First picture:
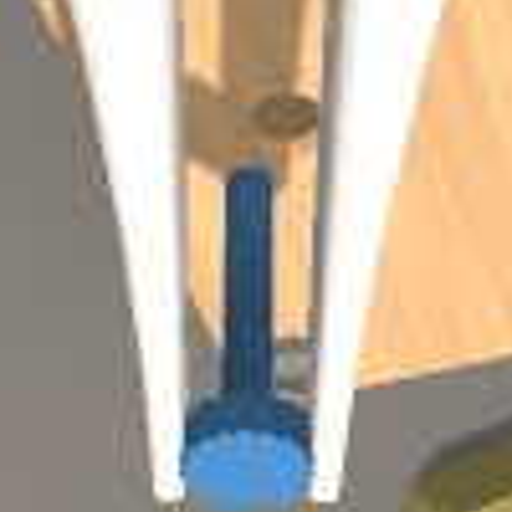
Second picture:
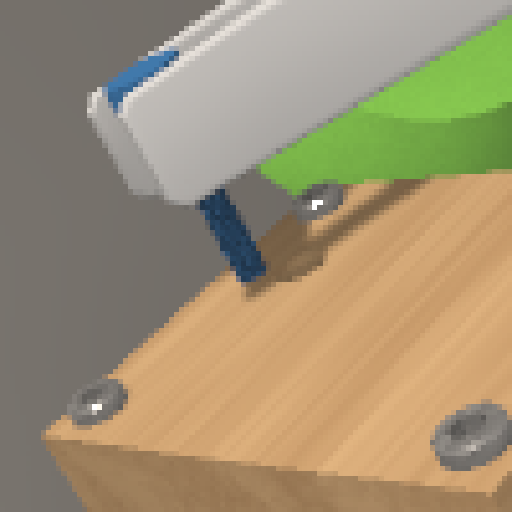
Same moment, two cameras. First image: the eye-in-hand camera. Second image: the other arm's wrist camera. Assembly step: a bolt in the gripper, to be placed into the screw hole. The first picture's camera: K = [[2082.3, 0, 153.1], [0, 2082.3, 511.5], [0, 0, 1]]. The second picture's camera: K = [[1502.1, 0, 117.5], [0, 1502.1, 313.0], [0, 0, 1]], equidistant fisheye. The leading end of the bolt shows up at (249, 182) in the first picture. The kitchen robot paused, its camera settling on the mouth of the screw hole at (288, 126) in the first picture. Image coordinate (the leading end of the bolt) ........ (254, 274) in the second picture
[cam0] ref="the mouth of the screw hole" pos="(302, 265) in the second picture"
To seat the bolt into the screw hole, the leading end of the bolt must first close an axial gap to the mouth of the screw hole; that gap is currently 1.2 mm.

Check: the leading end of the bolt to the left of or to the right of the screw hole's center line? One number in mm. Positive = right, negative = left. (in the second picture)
-5.5
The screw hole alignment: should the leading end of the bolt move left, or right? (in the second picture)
Right
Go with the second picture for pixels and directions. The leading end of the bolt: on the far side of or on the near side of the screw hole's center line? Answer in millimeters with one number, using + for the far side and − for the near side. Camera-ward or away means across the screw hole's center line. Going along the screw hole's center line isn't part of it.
1.3
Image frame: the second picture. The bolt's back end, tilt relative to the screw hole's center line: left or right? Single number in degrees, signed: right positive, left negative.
-1
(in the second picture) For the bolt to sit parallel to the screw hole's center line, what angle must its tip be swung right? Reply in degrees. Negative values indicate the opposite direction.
-1
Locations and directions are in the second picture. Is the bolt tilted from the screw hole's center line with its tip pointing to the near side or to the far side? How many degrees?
Near side, 2°
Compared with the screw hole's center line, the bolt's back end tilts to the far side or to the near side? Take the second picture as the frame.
Far side
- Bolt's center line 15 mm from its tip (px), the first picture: (248, 330)
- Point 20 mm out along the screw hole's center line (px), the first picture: (300, 327)
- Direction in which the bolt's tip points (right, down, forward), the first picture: [0.03, -0.83, 0.56]
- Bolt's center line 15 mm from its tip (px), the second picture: (193, 166)
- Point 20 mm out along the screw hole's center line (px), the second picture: (225, 118)
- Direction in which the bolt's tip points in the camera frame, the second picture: [0.48, 0.82, 0.31]
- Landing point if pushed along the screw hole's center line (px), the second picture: (258, 283)
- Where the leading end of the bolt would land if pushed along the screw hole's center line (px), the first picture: (249, 170)
